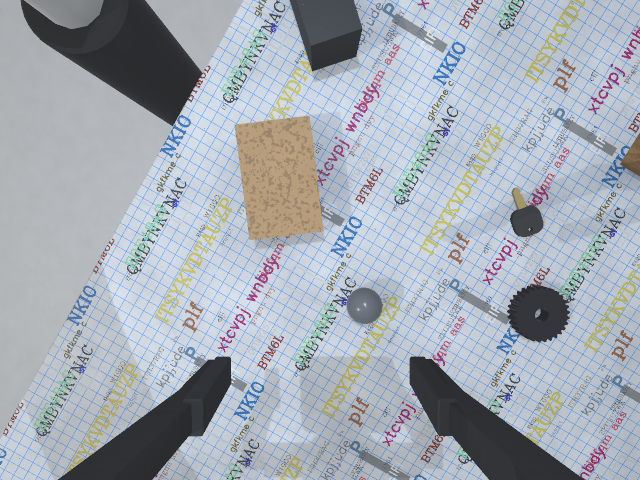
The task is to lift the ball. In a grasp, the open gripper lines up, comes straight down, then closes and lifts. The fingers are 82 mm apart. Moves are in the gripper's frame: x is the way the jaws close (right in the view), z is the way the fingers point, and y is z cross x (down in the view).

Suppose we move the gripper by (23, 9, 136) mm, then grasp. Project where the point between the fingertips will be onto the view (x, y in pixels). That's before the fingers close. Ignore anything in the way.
(346, 310)

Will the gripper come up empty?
No.

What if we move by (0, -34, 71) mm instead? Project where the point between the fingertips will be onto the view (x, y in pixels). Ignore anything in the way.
(320, 272)

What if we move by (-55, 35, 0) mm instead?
(202, 444)
